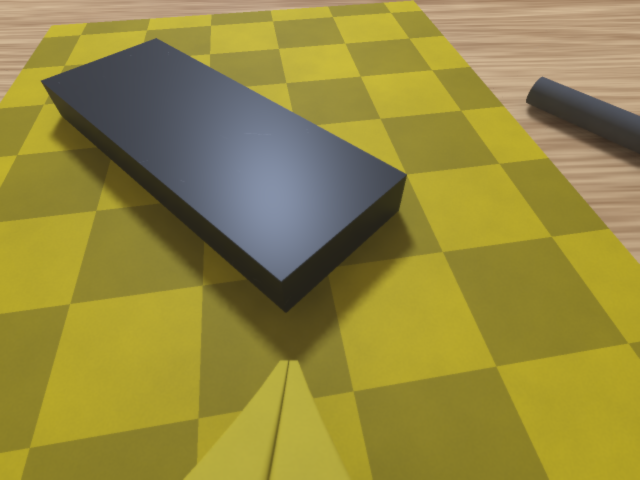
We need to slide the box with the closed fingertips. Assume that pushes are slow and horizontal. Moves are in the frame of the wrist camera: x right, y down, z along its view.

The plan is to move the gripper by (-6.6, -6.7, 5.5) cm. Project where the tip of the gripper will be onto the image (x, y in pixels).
(155, 185)

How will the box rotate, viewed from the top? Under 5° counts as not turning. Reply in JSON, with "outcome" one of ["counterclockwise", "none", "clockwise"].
{"outcome": "none"}

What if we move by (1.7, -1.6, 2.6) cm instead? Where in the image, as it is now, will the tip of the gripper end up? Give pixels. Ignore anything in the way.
(339, 310)

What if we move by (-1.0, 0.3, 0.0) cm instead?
(257, 386)
